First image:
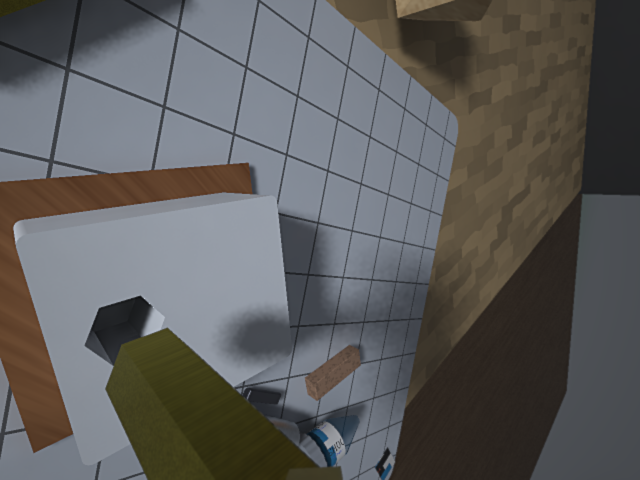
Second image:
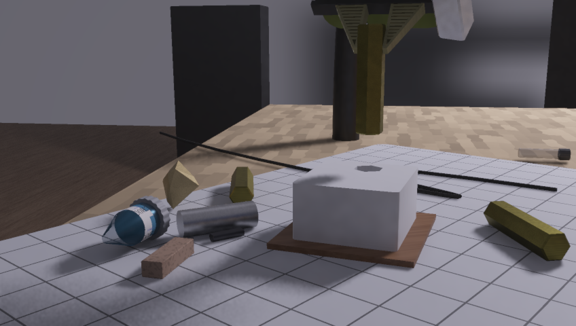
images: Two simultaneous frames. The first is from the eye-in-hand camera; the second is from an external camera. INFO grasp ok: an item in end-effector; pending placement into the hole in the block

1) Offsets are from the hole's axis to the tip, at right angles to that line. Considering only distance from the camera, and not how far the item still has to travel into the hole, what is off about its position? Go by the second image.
It is too far from the camera
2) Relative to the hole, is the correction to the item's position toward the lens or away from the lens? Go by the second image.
Toward the lens
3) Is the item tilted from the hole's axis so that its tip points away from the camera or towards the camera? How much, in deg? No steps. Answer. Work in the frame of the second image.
0°
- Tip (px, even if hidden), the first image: x=151, y=366
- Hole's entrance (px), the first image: x=127, y=330
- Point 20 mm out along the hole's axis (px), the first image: x=144, y=352
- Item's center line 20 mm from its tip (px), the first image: x=177, y=400
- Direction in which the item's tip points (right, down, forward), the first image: [-0.68, -0.14, 0.72]
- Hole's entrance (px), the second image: x=368, y=168
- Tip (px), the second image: x=369, y=133
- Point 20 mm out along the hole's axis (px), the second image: x=368, y=144
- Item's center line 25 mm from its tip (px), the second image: x=370, y=102
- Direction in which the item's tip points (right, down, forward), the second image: [0.01, 0.98, 0.21]
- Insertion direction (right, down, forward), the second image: [0.01, 0.98, 0.21]
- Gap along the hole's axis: 29.2 mm
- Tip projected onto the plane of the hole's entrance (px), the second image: x=368, y=168
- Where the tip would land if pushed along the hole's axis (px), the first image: x=124, y=331
